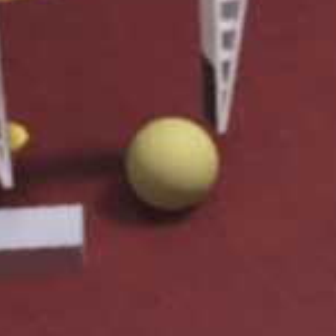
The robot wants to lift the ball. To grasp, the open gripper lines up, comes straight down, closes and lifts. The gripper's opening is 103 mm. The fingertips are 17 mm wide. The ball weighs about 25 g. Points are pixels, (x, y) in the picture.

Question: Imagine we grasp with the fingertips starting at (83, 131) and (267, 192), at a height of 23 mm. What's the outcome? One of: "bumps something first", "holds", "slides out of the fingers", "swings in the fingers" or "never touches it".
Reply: holds
